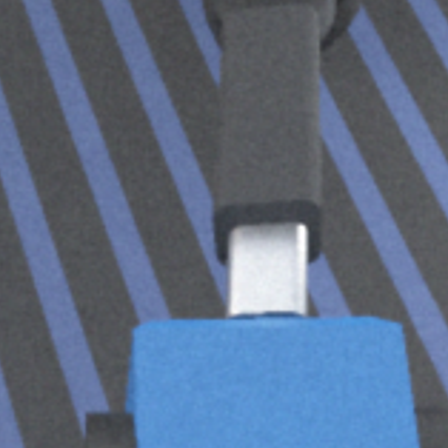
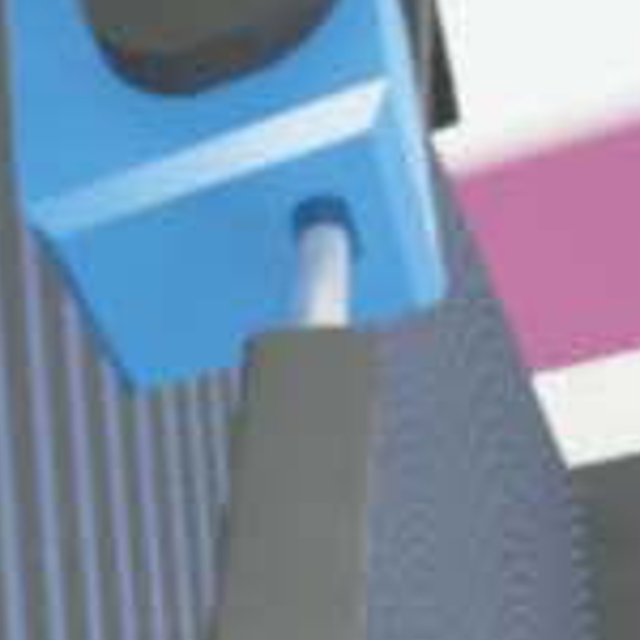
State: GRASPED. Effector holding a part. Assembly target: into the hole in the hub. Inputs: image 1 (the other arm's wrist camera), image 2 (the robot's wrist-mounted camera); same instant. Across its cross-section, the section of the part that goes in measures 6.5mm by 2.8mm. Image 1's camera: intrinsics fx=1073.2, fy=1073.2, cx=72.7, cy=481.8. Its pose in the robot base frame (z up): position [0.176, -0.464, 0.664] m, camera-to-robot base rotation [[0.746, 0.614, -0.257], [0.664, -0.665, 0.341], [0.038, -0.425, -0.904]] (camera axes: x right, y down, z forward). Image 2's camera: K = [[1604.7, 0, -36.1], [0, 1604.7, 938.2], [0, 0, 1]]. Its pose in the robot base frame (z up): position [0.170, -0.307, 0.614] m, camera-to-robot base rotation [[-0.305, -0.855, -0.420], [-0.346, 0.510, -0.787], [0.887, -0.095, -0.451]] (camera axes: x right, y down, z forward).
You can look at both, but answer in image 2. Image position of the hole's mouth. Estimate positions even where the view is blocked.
[325, 235]
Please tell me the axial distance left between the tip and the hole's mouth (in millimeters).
2
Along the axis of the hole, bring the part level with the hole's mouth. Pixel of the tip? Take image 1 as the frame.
[267, 346]
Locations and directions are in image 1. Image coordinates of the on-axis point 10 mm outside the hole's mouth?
[257, 237]
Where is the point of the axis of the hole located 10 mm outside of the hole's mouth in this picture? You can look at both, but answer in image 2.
[340, 367]
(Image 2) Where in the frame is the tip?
[325, 263]
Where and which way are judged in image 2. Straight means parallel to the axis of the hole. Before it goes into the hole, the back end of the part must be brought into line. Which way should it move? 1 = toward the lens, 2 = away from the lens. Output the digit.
2
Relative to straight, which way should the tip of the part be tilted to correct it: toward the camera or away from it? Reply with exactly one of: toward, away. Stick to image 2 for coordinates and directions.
toward
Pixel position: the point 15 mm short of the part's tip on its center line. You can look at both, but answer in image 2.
[304, 457]
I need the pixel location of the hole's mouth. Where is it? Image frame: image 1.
[267, 344]
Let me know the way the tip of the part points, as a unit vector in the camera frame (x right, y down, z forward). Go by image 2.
[0.16, -0.92, 0.36]
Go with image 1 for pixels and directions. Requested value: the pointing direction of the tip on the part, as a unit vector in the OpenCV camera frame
[-0.10, 0.87, -0.49]
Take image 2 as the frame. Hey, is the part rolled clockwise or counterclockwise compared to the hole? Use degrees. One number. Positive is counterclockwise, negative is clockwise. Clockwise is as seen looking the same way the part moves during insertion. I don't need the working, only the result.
-11.4
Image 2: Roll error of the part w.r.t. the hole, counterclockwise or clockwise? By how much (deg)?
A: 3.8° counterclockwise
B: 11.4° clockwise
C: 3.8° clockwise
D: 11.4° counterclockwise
B
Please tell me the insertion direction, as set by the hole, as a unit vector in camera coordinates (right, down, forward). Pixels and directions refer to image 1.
[0.02, 0.93, -0.36]
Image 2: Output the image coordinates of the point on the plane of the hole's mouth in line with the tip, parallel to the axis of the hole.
[322, 236]
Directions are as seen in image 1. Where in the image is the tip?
[265, 322]
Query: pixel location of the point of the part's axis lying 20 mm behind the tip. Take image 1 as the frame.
[268, 144]
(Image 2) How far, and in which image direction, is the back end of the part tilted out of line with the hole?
9.3° to the left
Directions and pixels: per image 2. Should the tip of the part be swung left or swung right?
It should be swung left.
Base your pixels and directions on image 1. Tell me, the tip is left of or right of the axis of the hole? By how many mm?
0 mm
